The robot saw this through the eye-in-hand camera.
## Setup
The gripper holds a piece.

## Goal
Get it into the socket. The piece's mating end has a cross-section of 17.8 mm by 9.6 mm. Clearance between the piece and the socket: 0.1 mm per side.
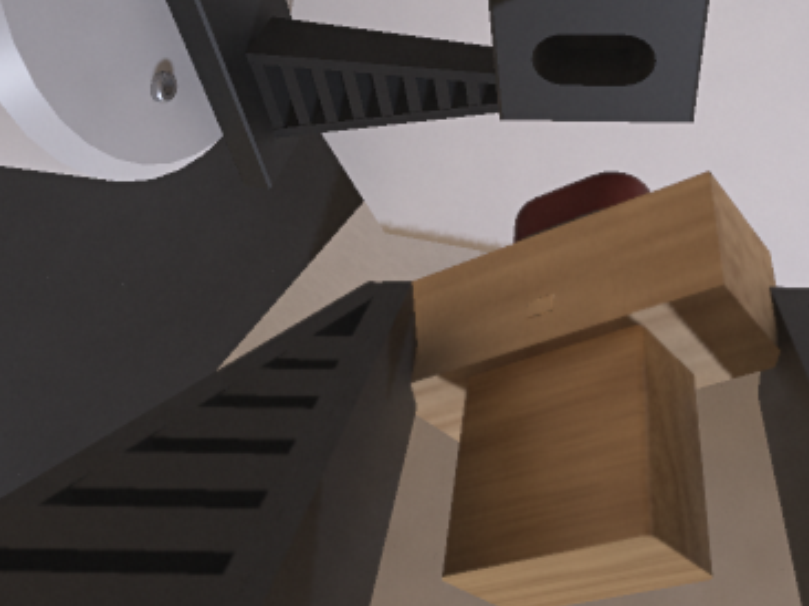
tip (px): x=583, y=207
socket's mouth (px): x=593, y=60
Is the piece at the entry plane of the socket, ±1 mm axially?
no
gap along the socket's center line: 27.3 mm
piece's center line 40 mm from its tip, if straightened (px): x=574, y=577
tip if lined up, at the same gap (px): x=591, y=207
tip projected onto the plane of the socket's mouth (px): x=587, y=60
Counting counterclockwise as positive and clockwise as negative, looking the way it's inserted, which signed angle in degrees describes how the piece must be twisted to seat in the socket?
-31°
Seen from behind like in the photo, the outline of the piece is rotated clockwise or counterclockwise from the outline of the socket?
counterclockwise
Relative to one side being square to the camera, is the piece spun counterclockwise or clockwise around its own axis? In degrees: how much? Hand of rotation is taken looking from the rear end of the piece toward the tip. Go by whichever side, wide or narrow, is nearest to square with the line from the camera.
counterclockwise, 32°
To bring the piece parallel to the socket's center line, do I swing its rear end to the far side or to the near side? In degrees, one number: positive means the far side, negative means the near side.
0
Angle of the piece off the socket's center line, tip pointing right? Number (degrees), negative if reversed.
0
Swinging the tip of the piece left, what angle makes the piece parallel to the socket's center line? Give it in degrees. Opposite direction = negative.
0
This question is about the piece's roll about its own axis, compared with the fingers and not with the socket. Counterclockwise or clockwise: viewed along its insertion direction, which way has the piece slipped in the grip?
It has slipped counterclockwise in the grip.
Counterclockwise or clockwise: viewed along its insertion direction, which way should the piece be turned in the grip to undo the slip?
It should be turned clockwise in the grip.
